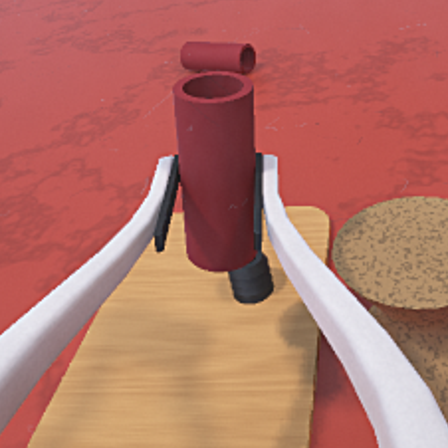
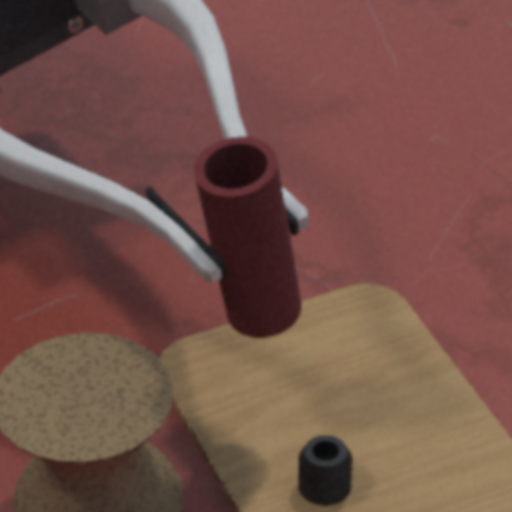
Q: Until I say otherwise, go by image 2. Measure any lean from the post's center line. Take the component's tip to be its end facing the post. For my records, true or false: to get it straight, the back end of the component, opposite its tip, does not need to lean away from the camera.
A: False

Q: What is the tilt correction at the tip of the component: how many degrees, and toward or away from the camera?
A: 6° toward the camera

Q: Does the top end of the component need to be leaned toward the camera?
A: No

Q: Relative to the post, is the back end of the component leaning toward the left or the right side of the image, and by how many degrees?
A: Toward the left side, 7 degrees

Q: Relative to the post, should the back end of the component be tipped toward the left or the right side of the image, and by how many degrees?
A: Toward the right side, 7 degrees

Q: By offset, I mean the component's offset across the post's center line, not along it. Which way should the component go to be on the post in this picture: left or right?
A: right

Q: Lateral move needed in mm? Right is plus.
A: 15.9 mm

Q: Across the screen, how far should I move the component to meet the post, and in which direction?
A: 15.9 mm to the right

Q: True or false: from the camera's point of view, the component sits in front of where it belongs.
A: False
